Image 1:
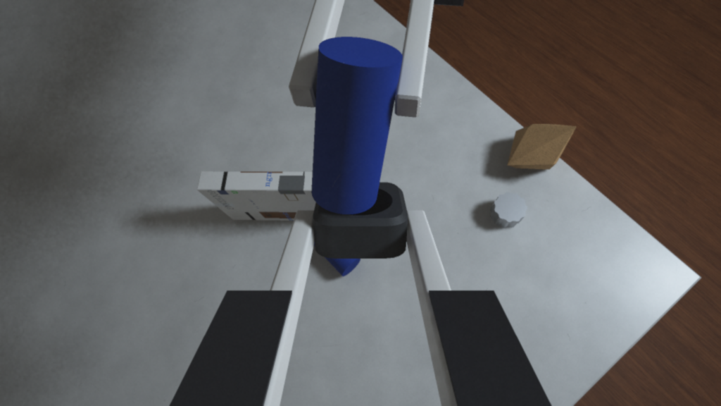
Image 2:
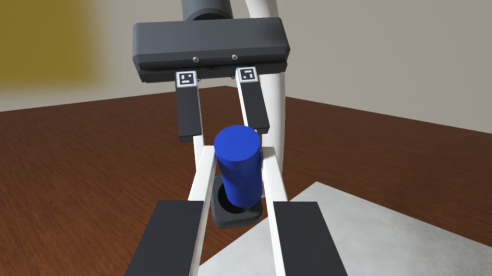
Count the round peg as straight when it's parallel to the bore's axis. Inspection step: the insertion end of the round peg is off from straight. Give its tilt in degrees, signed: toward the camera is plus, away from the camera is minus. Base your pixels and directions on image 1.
-13°
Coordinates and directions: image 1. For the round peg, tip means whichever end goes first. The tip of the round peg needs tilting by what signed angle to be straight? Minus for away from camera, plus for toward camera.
+13°
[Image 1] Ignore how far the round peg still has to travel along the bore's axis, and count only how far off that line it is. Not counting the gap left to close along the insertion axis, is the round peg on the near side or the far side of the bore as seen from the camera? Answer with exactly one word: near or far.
near
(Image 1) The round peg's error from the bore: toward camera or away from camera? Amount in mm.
Toward camera, 1.1 mm.
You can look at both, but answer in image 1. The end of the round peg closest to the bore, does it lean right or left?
It leans left.
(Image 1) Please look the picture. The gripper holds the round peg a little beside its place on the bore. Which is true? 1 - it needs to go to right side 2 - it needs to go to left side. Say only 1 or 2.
1
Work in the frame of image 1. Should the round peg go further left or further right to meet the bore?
right
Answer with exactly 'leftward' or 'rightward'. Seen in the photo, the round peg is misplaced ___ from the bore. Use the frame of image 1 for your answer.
leftward
